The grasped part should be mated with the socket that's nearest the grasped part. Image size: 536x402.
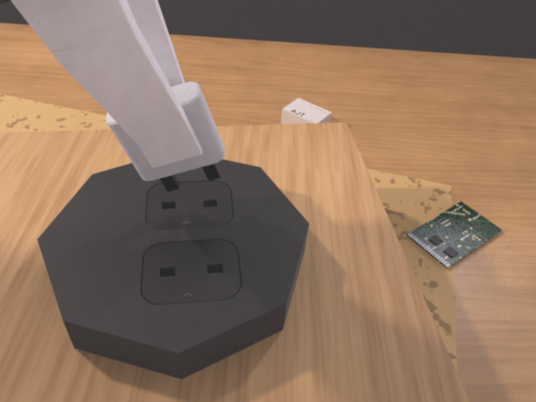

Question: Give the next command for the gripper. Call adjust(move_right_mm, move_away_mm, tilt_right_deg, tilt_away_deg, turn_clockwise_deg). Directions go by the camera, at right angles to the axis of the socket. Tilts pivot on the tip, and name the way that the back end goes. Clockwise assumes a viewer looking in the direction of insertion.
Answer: adjust(-2.9, 0.1, 17, 4, 0)
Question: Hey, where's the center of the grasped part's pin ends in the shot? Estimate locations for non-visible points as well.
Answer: (194, 182)
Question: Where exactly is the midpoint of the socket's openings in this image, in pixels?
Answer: (189, 203)
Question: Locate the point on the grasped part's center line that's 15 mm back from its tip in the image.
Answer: (183, 162)
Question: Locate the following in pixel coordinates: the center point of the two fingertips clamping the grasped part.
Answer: (176, 142)
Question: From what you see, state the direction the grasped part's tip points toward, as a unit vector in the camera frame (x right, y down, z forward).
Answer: [0.23, 0.63, 0.74]
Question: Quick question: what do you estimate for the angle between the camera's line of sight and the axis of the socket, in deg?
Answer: 47°
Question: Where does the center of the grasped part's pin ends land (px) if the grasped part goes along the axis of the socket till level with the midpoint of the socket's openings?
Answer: (195, 203)
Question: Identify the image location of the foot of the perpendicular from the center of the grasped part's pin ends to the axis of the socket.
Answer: (188, 183)
